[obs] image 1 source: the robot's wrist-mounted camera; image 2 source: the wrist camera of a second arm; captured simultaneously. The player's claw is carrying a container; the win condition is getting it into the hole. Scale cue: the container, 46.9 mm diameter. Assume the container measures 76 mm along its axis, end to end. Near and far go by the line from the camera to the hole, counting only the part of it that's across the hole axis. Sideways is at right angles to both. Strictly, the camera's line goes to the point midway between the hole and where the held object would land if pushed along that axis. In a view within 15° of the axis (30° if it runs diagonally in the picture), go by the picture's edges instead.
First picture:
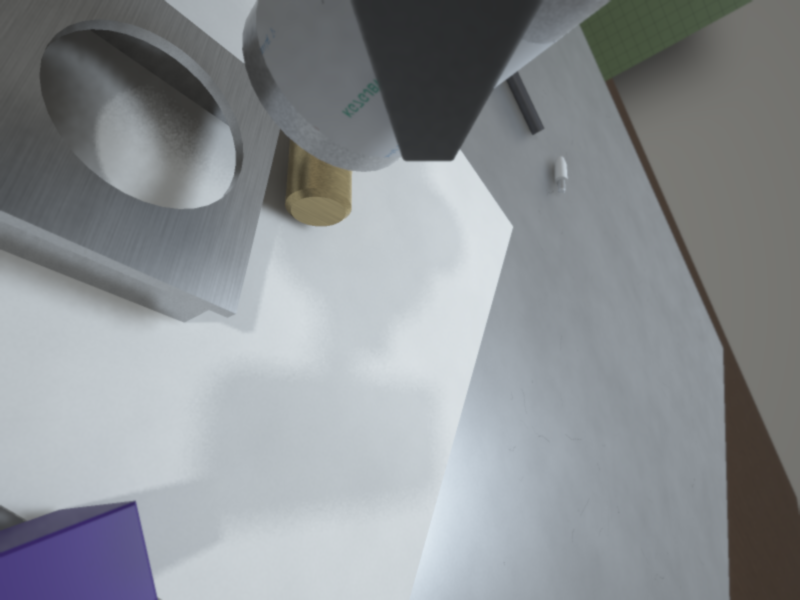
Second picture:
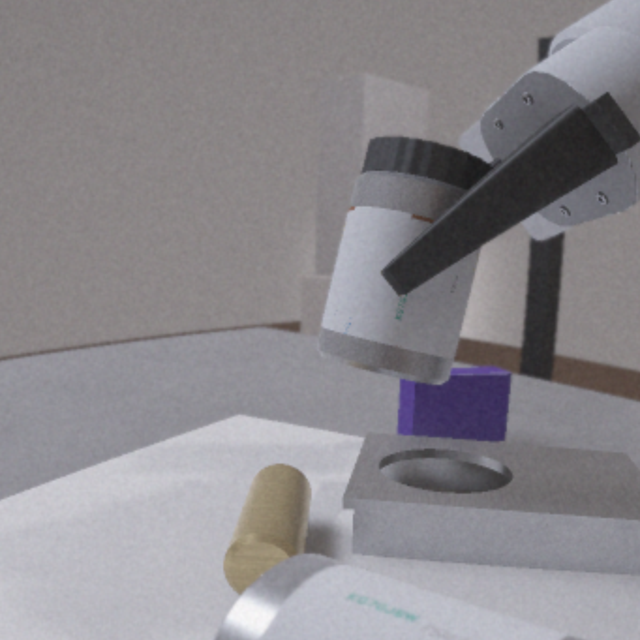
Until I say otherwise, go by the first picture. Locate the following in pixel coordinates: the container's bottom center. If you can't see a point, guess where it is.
(333, 85)

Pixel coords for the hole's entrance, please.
(155, 115)

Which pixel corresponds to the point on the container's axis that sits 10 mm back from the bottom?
(355, 60)

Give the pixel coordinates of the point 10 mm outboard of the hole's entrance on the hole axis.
(175, 94)

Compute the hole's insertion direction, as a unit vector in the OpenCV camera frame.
[-0.74, 0.28, 0.61]

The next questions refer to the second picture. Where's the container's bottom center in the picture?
(381, 368)

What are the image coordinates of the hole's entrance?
(445, 469)

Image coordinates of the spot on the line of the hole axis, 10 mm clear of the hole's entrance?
(448, 443)

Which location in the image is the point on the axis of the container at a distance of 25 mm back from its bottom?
(398, 298)

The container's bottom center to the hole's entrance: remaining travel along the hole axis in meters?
0.037 m

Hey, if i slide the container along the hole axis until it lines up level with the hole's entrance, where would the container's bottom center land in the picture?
(376, 469)

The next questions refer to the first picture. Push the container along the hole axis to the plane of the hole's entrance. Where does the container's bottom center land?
(246, 153)

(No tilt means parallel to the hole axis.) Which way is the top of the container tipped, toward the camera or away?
toward

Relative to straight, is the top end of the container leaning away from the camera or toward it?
It leans 10 degrees toward the camera.

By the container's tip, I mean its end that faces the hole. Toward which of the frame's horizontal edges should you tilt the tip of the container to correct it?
Toward the top edge

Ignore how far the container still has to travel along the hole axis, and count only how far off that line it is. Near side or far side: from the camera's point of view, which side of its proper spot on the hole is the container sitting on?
Far side

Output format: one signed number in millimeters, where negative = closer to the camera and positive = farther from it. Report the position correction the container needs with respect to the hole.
-15

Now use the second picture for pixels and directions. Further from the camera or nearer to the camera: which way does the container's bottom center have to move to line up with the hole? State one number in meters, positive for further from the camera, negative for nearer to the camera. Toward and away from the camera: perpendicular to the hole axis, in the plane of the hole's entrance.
0.006

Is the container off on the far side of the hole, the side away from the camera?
No
